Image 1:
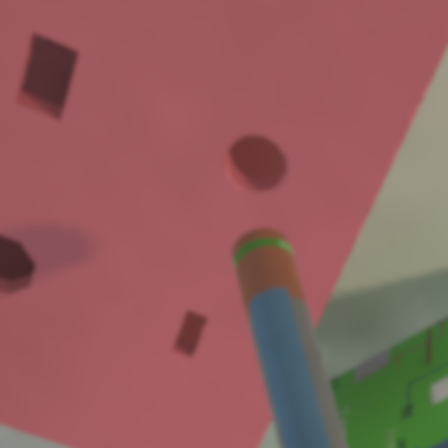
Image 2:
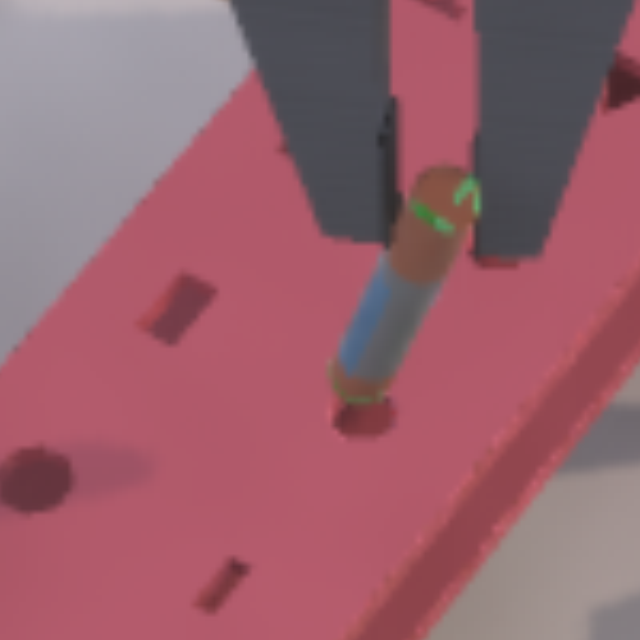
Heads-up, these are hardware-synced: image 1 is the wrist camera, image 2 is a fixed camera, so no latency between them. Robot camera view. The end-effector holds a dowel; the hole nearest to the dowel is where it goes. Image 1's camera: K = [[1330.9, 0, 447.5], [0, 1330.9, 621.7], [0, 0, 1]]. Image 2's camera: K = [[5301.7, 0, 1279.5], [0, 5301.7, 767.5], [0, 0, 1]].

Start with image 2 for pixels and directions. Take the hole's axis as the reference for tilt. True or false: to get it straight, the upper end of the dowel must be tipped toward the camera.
False
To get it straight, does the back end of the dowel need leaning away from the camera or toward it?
Away from the camera
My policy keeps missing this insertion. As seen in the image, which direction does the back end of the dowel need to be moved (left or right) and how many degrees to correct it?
Left, 10 degrees
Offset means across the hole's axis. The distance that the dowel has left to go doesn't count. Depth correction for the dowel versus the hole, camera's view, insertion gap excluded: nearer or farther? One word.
farther
